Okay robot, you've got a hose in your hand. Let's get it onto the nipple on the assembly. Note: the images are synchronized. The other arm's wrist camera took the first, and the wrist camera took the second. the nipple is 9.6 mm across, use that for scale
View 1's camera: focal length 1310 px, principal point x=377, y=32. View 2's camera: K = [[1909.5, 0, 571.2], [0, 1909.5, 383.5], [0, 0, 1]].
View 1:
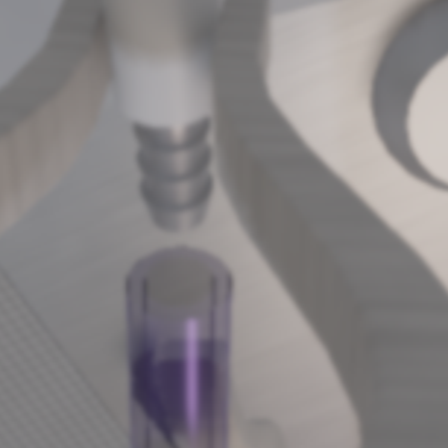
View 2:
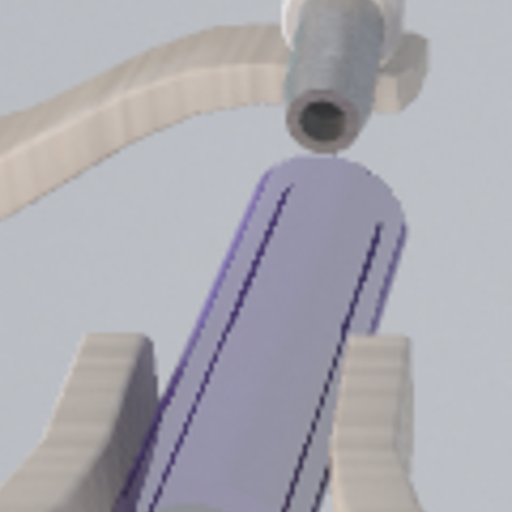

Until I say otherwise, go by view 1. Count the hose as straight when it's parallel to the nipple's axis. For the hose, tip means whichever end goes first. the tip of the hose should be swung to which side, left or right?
left
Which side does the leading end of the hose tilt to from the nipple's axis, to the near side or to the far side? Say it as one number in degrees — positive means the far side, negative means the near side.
+7
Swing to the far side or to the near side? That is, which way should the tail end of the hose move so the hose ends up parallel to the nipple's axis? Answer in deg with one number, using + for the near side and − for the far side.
-7
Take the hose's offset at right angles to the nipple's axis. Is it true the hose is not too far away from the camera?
No
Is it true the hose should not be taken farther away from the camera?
Yes
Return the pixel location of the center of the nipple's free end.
x=178, y=211
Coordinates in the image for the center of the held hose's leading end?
x=179, y=281
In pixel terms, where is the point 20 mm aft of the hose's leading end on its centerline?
x=179, y=380
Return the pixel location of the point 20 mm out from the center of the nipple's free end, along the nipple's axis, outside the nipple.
x=186, y=308
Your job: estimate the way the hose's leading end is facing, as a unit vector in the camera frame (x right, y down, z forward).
[0.08, -0.84, -0.54]
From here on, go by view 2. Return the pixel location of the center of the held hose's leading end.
x=329, y=220
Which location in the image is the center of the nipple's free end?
x=323, y=121
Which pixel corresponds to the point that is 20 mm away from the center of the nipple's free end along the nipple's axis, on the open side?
x=303, y=229
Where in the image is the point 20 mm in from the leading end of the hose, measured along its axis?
x=279, y=351
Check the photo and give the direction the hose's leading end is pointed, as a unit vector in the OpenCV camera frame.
[0.12, -0.63, 0.77]
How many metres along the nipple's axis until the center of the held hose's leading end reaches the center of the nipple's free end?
0.0167 m
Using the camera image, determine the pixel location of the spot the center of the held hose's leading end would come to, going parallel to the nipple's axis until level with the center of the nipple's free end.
x=343, y=131
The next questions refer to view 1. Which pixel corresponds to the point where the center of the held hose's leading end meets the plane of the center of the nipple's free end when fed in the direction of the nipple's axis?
x=172, y=199
